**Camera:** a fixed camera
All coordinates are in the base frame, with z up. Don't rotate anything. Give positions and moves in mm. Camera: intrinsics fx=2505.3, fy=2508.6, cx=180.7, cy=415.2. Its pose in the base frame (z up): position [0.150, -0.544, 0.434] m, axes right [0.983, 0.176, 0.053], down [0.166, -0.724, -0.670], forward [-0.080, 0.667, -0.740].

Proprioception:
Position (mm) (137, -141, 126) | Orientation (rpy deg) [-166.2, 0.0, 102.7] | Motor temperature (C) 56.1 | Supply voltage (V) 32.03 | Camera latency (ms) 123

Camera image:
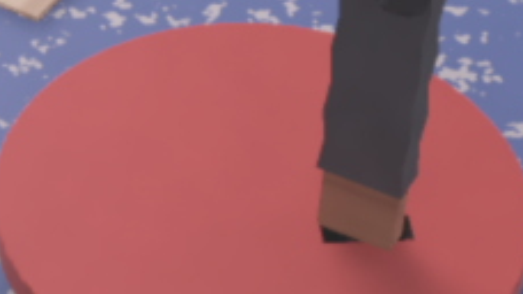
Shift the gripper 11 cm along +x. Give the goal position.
(247, -141, 126)
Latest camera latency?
123 ms
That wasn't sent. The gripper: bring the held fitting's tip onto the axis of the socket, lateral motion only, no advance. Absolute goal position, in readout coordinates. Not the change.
(139, -140, 126)
